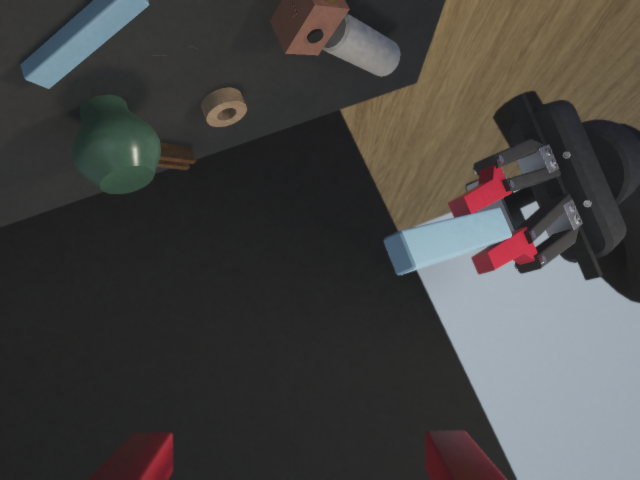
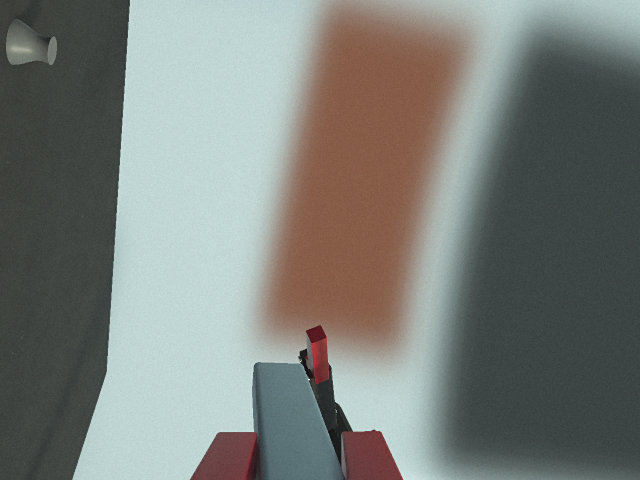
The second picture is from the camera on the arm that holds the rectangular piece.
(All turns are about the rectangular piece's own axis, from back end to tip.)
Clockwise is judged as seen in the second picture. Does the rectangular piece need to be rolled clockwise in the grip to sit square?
no
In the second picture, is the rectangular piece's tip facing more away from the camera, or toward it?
away
